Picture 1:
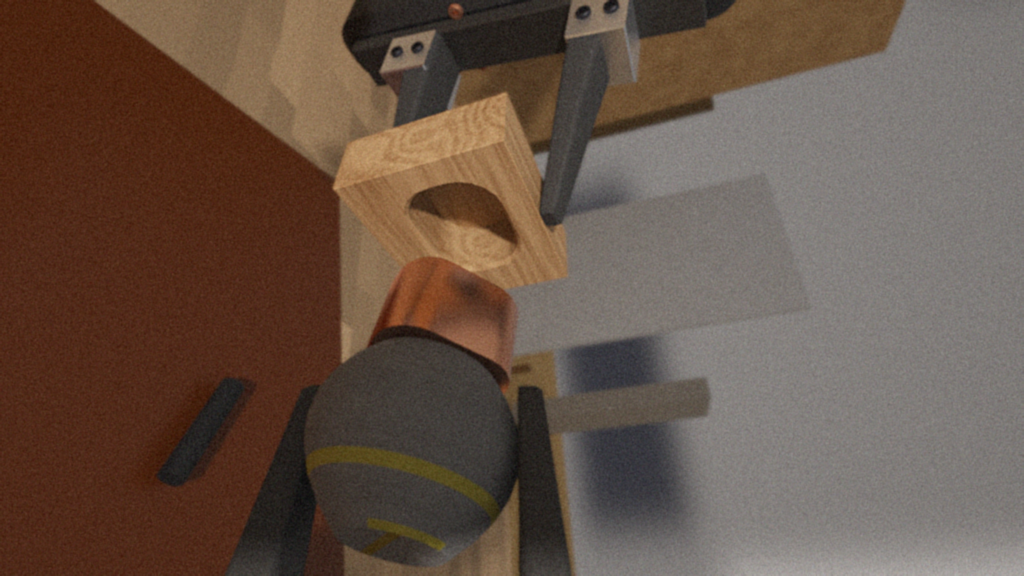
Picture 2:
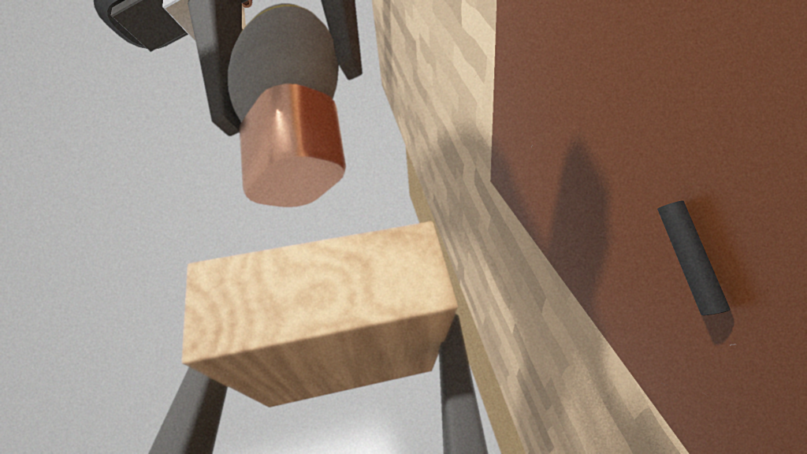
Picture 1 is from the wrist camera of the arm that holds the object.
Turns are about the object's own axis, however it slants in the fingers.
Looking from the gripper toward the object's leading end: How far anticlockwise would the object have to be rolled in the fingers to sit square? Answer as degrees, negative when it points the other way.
+32
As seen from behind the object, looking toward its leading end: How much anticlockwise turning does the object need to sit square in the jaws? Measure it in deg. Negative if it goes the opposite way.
+32
